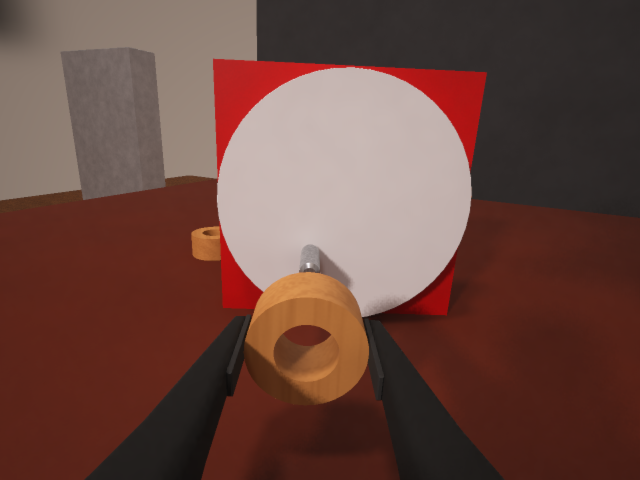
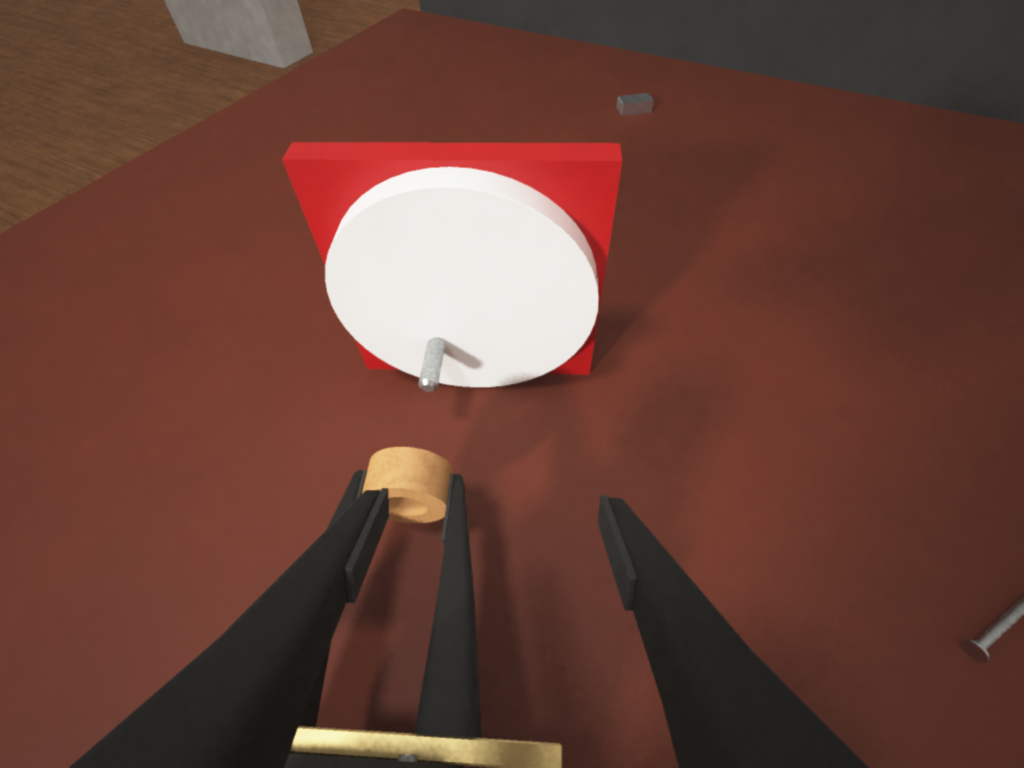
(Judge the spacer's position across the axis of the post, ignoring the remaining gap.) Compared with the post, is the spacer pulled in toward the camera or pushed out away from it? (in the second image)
Pulled in

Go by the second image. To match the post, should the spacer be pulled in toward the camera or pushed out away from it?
Pushed out
